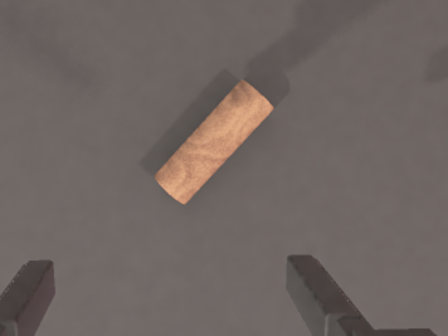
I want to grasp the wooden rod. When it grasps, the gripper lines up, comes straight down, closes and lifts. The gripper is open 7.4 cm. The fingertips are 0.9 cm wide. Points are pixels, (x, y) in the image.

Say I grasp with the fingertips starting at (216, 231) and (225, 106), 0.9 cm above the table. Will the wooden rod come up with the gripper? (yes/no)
no
